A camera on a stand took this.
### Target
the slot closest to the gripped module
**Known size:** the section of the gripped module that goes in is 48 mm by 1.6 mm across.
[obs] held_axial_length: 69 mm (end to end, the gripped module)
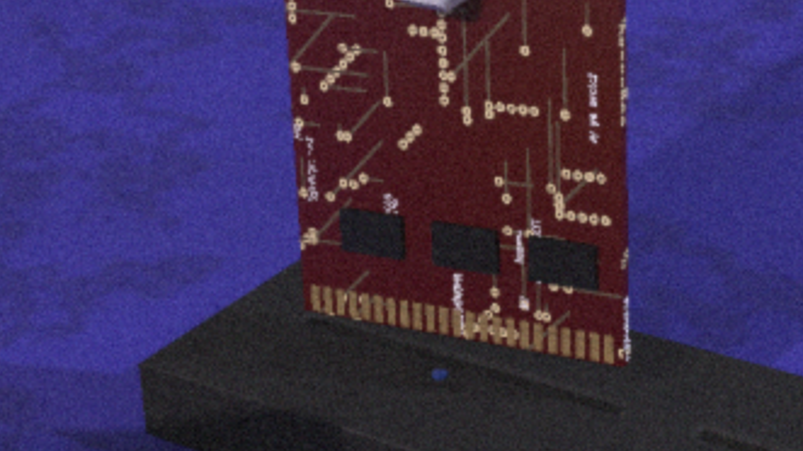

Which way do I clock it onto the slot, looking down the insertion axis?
Clockwise
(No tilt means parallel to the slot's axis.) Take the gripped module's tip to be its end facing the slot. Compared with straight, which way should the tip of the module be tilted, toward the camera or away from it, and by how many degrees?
Away from the camera, 8°
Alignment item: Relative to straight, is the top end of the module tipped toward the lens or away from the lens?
The top end is tipped 8° away from the lens.
